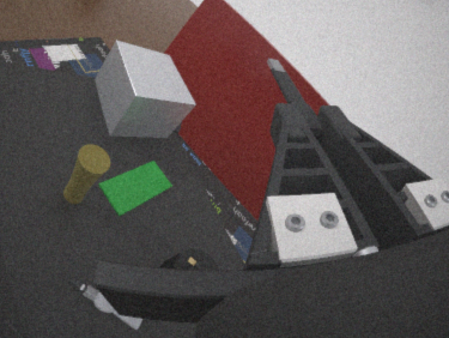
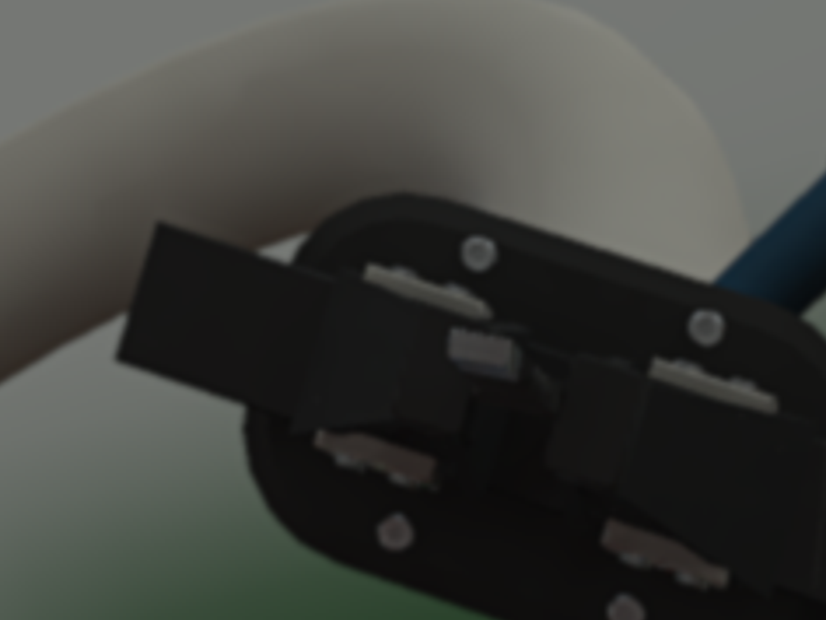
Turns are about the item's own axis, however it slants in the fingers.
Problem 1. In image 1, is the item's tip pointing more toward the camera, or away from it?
away
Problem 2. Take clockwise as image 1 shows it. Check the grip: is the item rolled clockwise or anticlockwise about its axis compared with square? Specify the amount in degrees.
clockwise, 7.7°
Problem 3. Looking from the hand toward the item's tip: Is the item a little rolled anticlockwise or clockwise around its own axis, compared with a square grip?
clockwise
